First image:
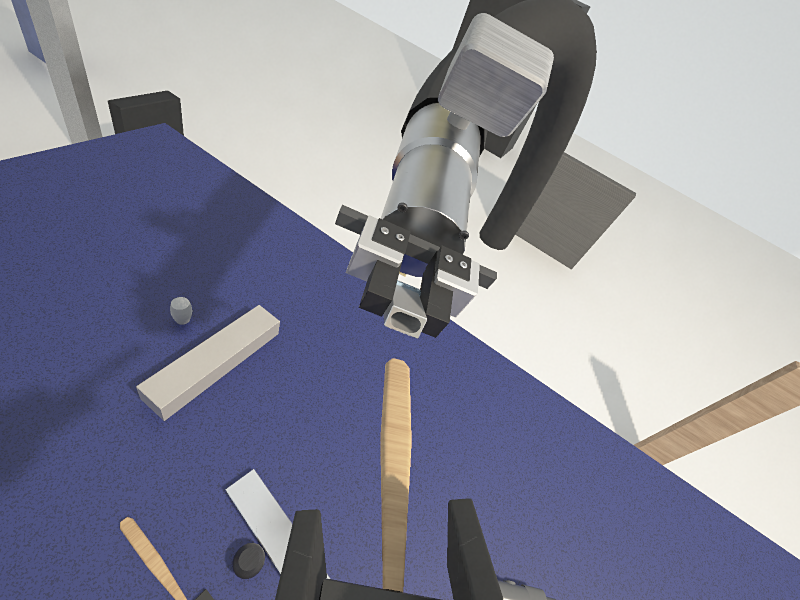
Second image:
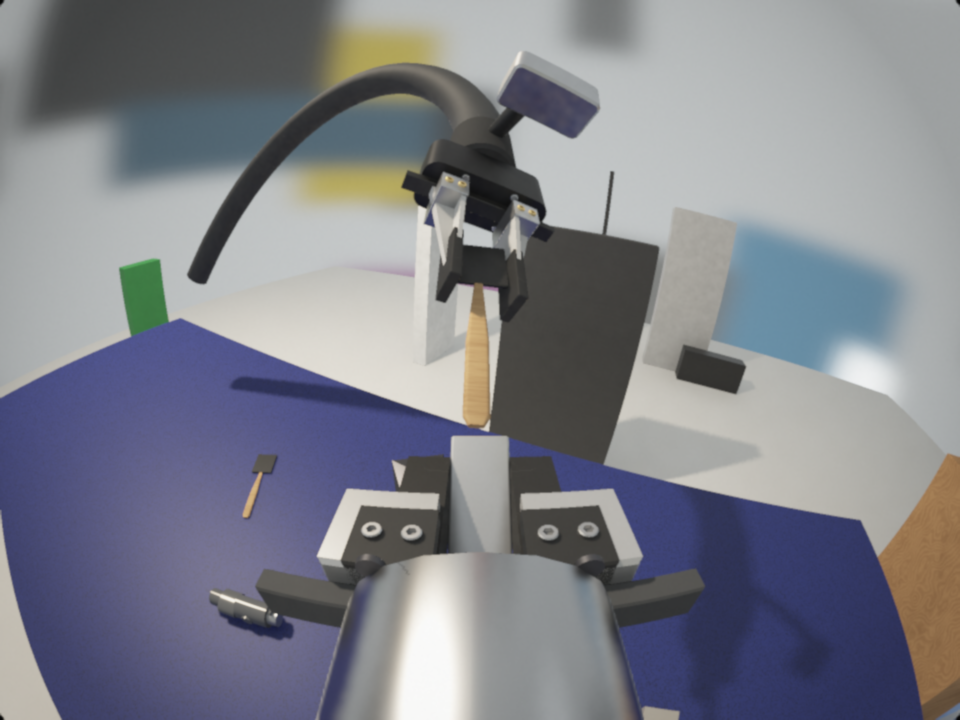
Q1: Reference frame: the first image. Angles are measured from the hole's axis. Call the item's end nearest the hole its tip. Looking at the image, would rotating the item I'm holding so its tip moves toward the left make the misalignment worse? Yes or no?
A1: No
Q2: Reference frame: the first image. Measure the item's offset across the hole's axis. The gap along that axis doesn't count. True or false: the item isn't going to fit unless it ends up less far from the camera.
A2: True
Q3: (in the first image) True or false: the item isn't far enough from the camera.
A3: False
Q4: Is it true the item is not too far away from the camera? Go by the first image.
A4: No
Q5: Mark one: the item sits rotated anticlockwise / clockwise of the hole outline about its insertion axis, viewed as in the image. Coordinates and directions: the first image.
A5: anticlockwise
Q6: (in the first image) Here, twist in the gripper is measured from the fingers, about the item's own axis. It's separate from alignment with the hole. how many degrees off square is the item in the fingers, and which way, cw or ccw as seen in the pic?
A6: 18° cw
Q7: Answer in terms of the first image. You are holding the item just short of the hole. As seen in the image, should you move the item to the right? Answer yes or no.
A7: Yes
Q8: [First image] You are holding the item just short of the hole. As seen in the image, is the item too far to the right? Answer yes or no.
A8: No
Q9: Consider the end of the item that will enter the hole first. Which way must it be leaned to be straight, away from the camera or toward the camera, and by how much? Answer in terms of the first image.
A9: Away from the camera, 7°
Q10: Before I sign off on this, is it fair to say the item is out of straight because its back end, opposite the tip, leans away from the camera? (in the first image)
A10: Yes
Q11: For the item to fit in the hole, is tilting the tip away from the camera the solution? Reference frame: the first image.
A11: Yes
